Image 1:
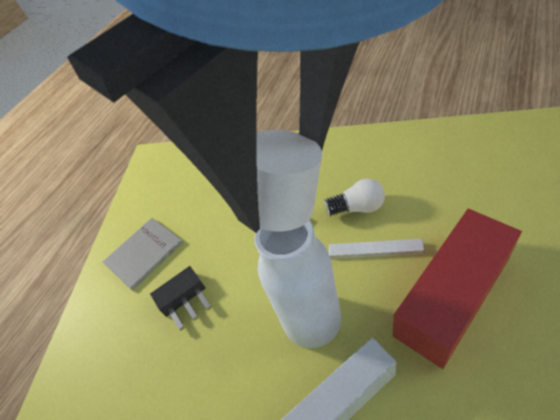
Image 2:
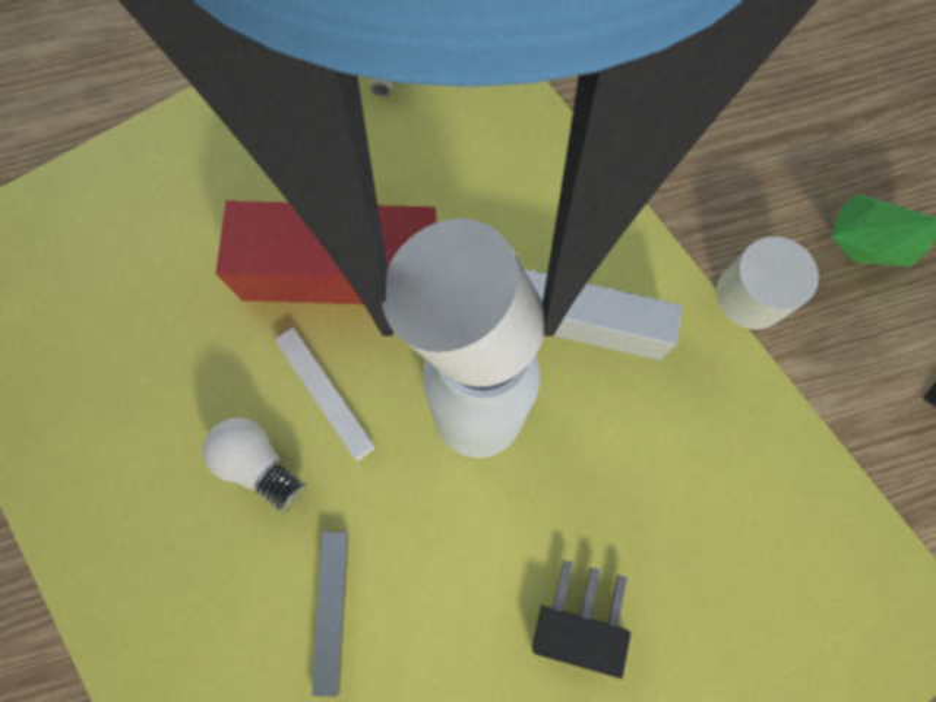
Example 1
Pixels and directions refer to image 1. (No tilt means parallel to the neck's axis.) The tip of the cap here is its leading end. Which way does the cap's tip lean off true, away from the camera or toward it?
Toward

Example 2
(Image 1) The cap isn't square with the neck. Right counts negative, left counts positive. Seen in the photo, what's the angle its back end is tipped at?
-17°

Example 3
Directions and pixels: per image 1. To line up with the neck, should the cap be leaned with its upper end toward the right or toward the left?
Its upper end should be leaned toward the left.

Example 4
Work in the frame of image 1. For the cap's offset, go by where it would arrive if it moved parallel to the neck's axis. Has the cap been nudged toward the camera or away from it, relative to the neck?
Toward it
